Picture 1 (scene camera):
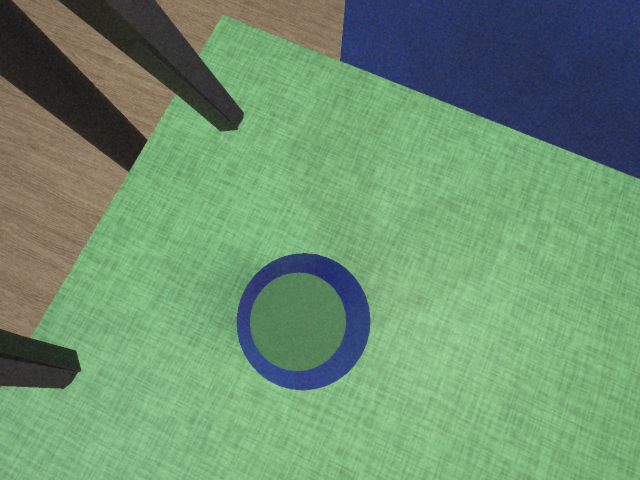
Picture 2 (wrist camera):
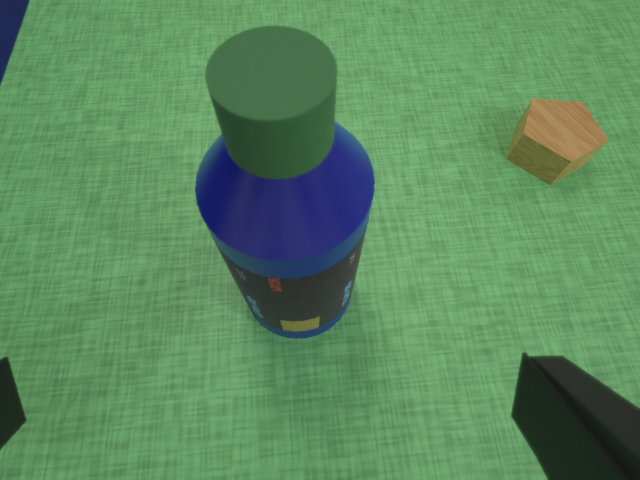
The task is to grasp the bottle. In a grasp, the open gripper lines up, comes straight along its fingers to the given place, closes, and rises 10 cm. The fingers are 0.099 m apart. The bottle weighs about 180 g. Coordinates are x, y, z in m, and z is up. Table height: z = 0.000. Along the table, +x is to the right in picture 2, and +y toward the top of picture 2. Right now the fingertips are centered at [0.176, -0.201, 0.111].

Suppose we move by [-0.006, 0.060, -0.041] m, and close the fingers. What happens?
It's held firmly, and lifts cleanly.

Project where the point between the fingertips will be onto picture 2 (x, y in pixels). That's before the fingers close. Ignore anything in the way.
[272, 220]

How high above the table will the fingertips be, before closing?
0.070 m
